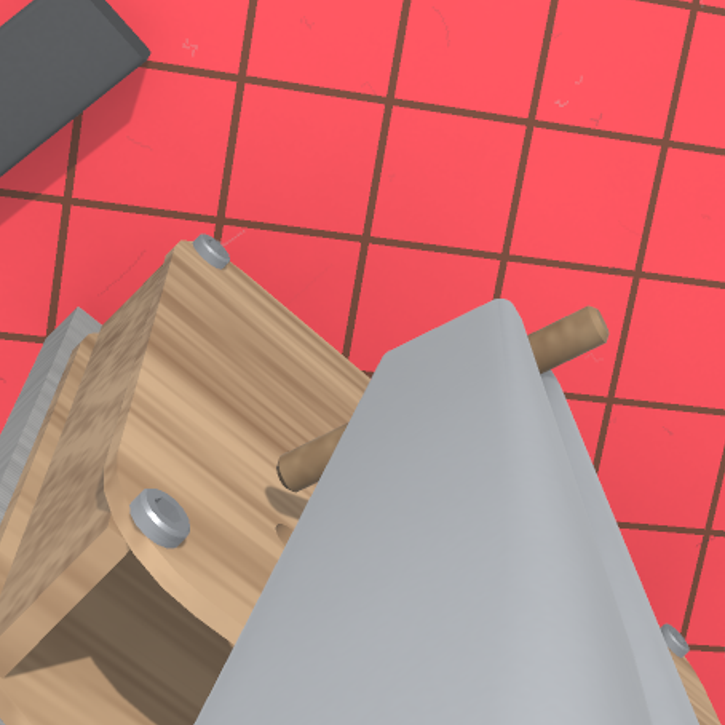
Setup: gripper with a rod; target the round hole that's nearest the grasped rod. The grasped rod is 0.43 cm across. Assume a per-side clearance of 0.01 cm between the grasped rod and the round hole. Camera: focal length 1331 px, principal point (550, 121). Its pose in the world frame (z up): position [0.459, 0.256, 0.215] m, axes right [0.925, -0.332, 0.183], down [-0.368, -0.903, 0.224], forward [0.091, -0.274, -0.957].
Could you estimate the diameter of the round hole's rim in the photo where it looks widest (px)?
43 px
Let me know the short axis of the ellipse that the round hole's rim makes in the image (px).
17 px
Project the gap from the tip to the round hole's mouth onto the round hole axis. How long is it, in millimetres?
3.7 mm
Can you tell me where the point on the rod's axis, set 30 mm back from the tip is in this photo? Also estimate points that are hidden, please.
(531, 356)
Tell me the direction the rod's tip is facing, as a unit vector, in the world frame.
[-0.98, -0.13, -0.15]
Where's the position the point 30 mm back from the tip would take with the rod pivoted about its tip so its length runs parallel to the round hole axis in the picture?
(479, 279)
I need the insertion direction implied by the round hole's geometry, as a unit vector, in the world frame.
[-0.91, -0.42, 0.00]
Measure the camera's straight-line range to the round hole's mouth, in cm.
15.1 cm
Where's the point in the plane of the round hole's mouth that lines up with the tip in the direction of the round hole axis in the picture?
(260, 500)
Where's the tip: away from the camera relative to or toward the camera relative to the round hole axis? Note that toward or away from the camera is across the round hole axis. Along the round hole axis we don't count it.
away
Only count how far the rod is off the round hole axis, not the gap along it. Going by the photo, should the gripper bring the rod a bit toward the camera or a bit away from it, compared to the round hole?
A bit toward the camera, 1.4 mm.
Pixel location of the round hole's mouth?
(291, 540)
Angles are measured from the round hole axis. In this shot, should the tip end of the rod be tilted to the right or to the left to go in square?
It should be tilted to the right.
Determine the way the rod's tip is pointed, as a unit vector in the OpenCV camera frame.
[-0.89, 0.45, 0.10]
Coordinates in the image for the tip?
(283, 476)
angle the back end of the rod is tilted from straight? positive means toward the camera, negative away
+3°
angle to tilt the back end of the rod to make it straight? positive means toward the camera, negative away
-3°
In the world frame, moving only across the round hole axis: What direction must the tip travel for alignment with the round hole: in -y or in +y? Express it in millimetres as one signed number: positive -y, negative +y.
4.2
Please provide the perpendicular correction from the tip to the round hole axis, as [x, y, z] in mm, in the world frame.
[1.9, -4.2, 3.2]
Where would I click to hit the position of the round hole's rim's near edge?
(285, 546)
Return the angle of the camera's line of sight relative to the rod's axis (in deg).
68°
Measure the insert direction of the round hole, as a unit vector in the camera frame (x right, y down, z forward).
[-0.70, 0.71, 0.03]
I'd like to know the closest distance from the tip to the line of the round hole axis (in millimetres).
5.6 mm
